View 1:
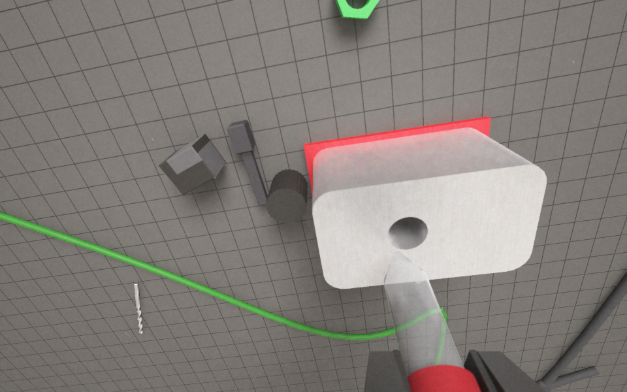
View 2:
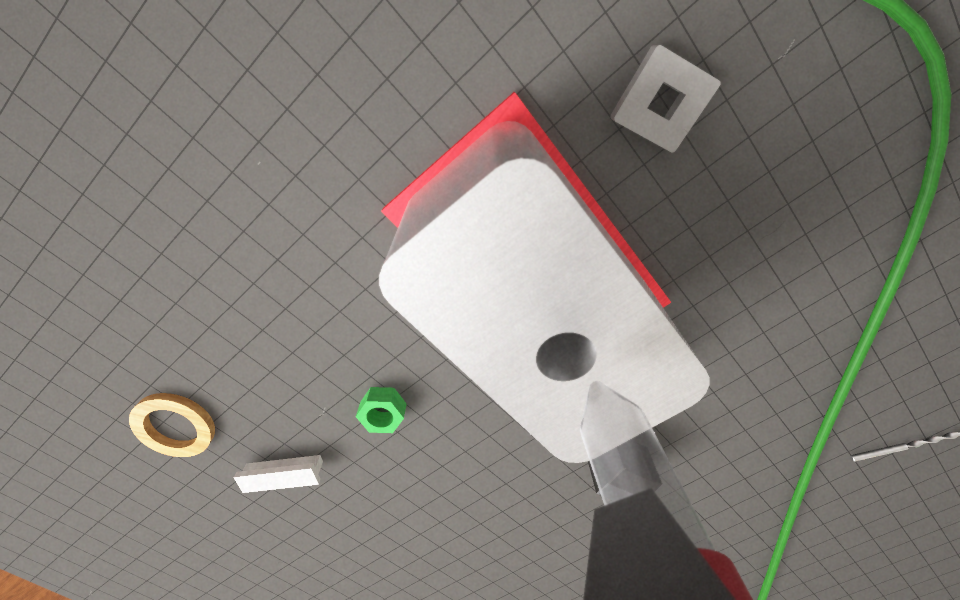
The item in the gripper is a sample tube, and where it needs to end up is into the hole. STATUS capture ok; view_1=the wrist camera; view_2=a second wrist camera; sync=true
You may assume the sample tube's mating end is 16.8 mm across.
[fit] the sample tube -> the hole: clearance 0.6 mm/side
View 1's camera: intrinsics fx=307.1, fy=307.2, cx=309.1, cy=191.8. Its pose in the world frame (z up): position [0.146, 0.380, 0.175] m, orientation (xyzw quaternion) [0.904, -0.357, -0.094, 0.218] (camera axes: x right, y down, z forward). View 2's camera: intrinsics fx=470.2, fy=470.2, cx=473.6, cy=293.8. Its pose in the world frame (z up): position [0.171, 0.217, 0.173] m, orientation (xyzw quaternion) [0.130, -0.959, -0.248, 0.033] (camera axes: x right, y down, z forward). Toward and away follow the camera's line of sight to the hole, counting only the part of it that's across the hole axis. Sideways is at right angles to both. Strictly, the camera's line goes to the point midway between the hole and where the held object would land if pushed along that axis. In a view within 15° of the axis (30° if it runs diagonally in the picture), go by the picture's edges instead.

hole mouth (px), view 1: [407, 233]
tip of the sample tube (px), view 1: [397, 254]
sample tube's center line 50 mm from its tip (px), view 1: [433, 368]
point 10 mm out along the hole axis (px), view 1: [414, 247]
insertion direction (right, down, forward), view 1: [0.01, -0.46, 0.89]
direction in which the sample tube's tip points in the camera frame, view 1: [0.03, -0.50, 0.87]
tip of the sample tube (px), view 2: [596, 386]
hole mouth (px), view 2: [566, 357]
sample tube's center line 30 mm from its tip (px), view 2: [632, 472]
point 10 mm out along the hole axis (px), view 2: [572, 379]
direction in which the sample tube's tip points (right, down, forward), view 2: [-0.05, -0.48, 0.88]
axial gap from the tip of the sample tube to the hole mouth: 9.4 mm
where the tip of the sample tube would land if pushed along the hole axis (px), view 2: [589, 366]
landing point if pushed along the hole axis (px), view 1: [392, 241]
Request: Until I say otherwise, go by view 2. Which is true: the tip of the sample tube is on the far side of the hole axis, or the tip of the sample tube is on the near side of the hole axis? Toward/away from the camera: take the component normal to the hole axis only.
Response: far side
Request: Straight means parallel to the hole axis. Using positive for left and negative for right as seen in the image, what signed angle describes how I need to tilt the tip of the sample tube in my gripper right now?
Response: -3°
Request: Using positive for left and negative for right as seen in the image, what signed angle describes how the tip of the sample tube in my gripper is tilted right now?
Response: 3°
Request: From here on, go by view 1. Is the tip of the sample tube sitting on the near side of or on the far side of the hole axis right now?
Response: far side
